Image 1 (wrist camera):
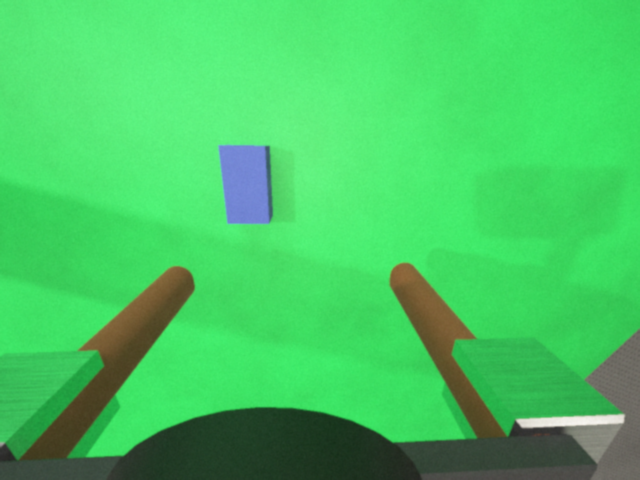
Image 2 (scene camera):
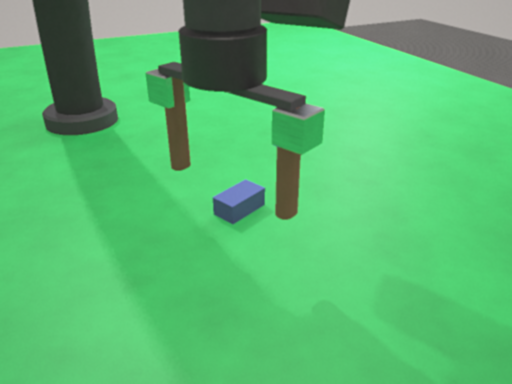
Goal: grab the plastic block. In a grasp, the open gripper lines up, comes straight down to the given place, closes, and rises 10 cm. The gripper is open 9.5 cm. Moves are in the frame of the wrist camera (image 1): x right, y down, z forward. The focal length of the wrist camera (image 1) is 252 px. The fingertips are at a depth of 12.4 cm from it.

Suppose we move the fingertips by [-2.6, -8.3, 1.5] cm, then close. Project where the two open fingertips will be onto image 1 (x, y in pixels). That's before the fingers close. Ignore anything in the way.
[161, 122] and [336, 124]

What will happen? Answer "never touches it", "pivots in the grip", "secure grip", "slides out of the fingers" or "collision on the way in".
never touches it

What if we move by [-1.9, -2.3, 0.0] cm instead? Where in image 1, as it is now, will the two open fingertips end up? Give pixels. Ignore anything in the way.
[156, 232] and [351, 230]

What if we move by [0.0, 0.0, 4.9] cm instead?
[230, 268] and [369, 266]
